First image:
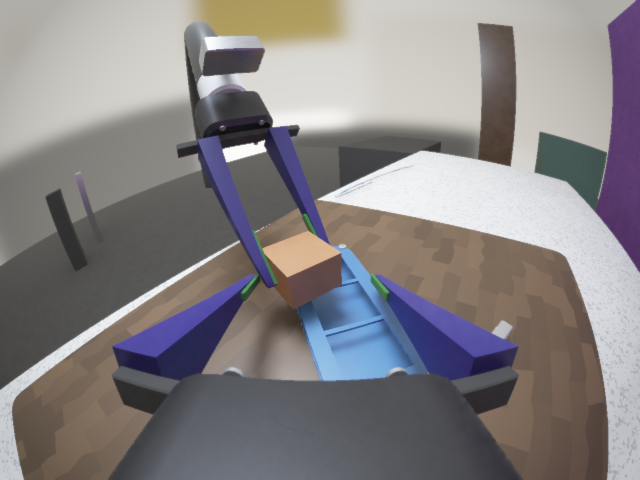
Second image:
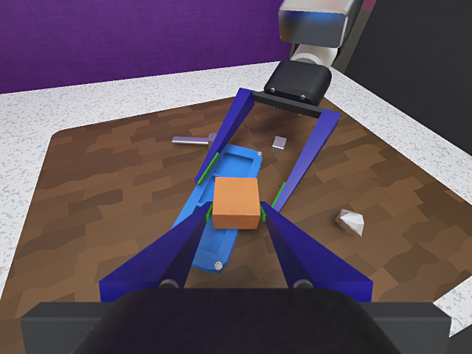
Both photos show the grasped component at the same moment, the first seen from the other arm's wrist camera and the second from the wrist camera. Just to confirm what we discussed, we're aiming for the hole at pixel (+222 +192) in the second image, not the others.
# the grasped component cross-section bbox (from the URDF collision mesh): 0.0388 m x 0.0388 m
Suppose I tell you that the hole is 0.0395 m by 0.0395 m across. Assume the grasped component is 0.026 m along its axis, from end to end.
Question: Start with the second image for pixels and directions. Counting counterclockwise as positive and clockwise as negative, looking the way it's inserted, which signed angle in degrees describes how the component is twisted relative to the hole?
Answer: 18.6°

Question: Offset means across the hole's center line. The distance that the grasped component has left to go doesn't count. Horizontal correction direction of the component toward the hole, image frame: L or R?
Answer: L

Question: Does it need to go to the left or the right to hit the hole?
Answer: left

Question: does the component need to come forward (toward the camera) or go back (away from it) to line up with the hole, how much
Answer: back, 27.2 mm

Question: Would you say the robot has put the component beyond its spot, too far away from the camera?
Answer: No
